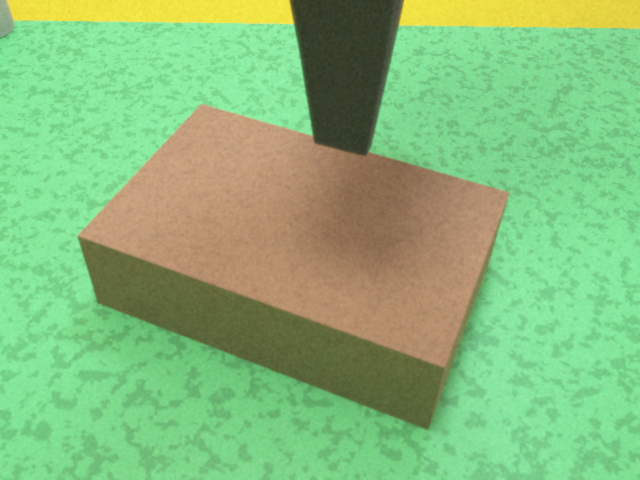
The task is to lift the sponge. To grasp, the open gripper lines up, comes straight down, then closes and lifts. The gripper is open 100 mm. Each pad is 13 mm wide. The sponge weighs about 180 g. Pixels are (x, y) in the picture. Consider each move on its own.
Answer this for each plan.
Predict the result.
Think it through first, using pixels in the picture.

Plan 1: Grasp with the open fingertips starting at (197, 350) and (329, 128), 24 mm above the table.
Way in: clear.
The fingers overlap it by 6 mm from their tips.
Width at the pads: 70 mm
Once gripped, the pads press on it head-on.
Weight: about 180 g
Center of mass: (301, 248), 9 mm horizontally from the middle of where it's gripped
The pads can hold that.
Answer: It's held firmly, and lifts cleanly.

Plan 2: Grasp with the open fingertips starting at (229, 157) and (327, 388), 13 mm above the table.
Way in: a finger hits the sponge at (208, 116).
Answer: A finger hits the sponge on the way in.

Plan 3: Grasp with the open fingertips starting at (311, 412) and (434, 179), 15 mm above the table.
Way in: clear.
The fingers overlap it by 15 mm from their tips.
Width at the pads: 69 mm
Once gripped, the pads press on it head-on.
Weight: about 180 g
Center of mass: (301, 248), 27 mm horizontally from the middle of where it's gripped
The pads can hold that.
Answer: It's held firmly, and lifts cleanly.

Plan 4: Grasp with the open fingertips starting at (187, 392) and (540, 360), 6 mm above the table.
Way in: clear.
The fingers overlap it by 24 mm from their tips.
They meet a corner or a slope.
That's too steep for friction to hold.
Answer: It slips out as the fingers close.

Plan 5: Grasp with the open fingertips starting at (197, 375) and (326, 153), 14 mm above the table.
Way in: clear.
The fingers overlap it by 17 mm from their tips.
Width at the pads: 70 mm
Once gripped, the pads press on it head-on.
Weight: about 180 g
Center of mass: (301, 248), 9 mm horizontally from the middle of where it's gripped
The pads can hold that.
Answer: It's held firmly, and lifts cleanly.

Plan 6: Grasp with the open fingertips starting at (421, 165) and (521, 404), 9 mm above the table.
Way in: clear.
The fingers overlap it by 21 mm from their tips.
They meet a corner or a slope.
That's too steep for friction to hold.
Answer: It slips out as the fingers close.
